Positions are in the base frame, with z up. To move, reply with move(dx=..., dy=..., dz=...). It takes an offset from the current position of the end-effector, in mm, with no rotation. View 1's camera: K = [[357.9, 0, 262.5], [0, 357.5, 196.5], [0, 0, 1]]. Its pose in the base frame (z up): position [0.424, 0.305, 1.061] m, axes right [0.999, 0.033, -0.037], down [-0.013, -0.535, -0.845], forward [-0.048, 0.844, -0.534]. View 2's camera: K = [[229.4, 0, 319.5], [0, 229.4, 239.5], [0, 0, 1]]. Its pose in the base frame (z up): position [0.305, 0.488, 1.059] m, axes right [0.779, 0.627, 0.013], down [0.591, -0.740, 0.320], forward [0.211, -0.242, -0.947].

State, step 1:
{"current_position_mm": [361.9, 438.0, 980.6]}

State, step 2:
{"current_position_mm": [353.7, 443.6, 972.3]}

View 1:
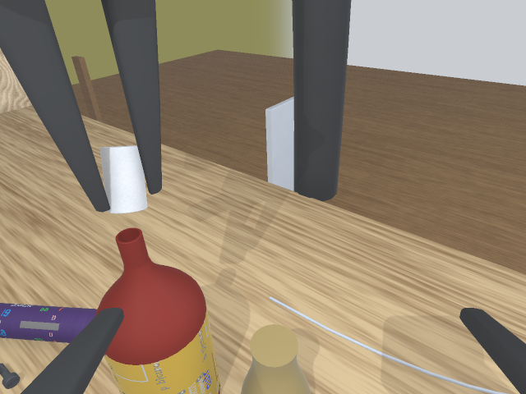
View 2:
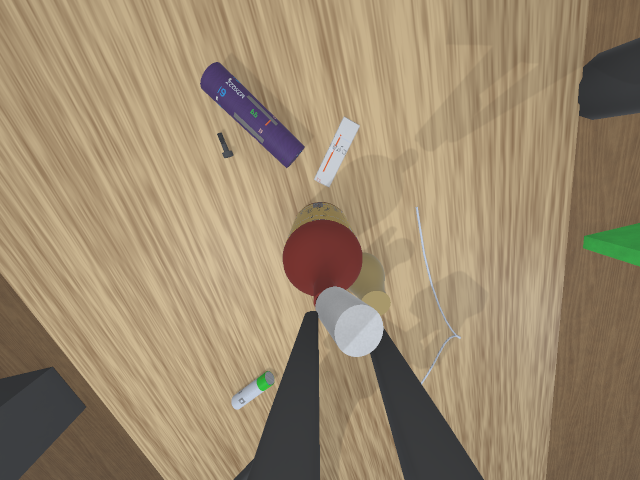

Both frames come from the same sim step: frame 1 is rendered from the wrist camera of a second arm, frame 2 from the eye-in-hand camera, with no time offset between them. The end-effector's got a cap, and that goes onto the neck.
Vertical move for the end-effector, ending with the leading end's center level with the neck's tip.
move(dx=0.0, dy=0.0, dz=-10.6)

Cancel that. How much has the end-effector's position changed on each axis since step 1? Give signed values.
[-8.2, 5.6, -8.3]
